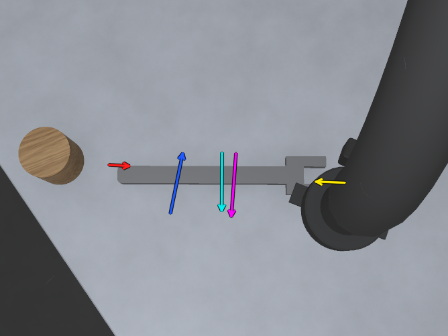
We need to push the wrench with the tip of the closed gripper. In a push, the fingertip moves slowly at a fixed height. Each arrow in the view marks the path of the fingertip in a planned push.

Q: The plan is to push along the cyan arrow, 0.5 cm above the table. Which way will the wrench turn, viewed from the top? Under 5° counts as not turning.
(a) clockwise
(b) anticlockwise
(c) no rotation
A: b
